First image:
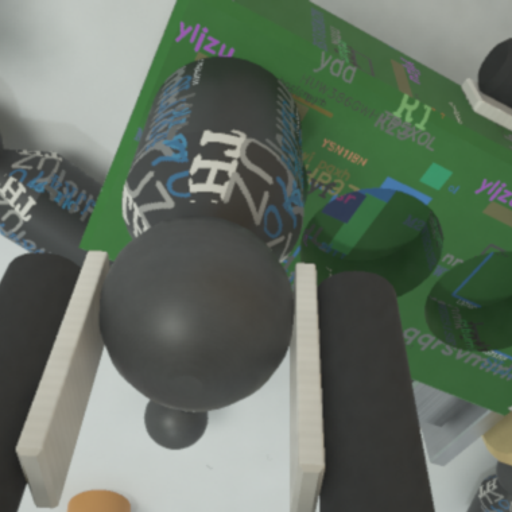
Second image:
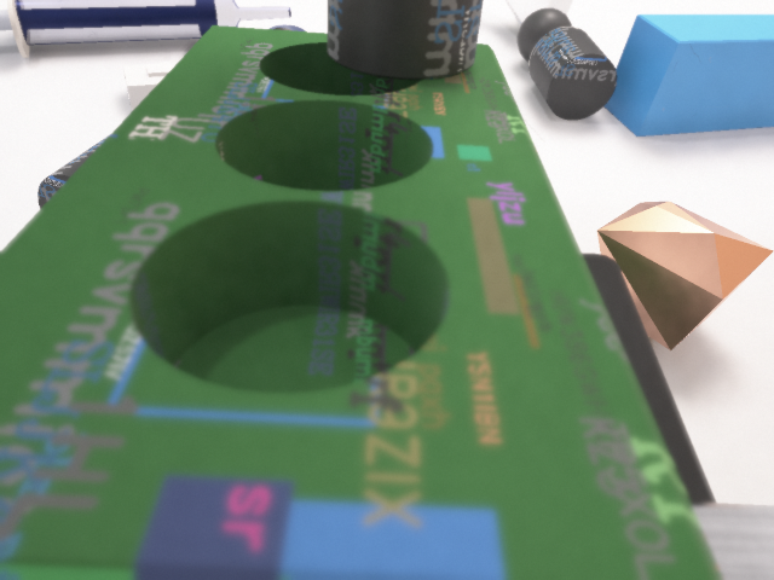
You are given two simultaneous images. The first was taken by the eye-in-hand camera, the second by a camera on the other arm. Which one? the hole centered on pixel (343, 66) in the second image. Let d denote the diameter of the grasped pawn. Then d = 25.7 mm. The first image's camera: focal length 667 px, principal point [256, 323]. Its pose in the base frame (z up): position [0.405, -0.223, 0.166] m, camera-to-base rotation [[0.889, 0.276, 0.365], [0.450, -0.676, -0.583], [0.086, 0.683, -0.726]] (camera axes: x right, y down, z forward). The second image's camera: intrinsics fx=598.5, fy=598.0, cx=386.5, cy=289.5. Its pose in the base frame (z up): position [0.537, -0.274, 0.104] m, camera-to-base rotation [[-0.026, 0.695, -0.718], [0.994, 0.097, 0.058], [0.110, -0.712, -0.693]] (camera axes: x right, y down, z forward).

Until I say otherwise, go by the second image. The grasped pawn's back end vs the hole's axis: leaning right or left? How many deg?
0°

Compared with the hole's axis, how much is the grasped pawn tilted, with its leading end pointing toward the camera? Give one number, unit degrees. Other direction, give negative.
0

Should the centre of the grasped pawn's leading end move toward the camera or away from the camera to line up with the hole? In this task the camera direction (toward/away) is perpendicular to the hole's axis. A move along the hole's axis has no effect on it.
Toward

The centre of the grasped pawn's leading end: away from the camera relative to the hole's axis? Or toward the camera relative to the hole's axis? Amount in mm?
6 mm away
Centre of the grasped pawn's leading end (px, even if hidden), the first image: [225, 131]
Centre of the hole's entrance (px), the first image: [232, 187]
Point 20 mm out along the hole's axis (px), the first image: [224, 253]
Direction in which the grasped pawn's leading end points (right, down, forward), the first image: [0.04, -0.68, 0.73]
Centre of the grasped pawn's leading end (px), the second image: [400, 56]
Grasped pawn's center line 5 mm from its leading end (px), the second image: [403, 26]
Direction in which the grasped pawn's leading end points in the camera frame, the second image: [-0.06, 0.79, 0.61]
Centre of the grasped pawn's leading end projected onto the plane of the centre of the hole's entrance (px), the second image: [400, 59]
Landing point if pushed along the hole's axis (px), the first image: [225, 129]

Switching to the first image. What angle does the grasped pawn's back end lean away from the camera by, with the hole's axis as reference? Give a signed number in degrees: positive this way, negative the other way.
0
